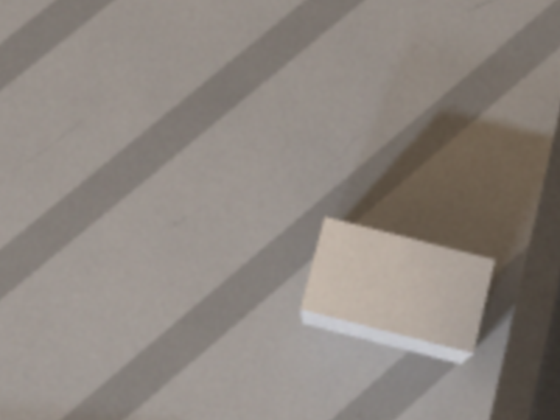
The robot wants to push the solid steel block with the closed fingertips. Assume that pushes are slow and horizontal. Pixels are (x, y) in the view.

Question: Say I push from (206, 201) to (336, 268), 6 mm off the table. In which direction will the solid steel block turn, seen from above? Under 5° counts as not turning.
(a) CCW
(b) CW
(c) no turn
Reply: c
